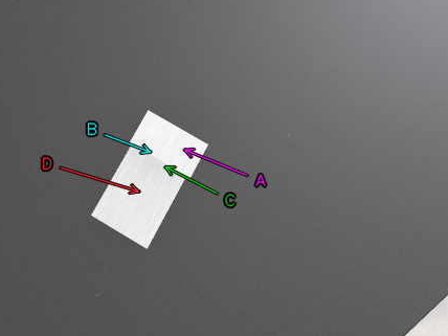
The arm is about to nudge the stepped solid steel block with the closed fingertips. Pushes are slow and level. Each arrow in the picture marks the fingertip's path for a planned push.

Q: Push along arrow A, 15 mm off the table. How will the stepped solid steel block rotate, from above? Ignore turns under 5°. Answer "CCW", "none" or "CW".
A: CCW

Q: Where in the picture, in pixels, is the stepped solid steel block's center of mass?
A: [156, 164]

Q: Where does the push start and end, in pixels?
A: From [247, 175] to [184, 149]
